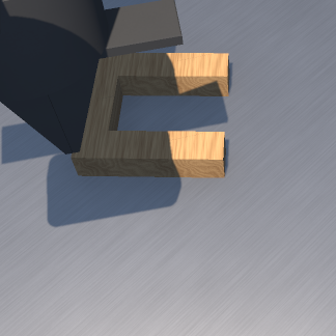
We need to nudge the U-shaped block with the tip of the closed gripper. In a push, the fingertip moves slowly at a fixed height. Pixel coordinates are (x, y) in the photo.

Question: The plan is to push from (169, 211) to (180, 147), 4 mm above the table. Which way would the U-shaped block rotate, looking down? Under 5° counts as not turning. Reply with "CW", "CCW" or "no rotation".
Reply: CCW
